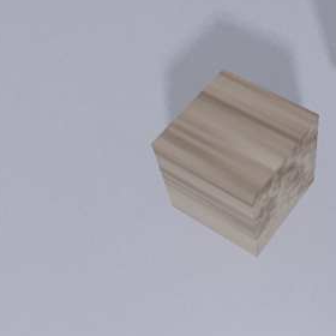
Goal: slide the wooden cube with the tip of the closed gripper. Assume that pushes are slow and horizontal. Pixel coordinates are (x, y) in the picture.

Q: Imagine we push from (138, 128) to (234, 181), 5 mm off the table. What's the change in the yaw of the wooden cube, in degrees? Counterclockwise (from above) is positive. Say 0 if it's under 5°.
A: 0
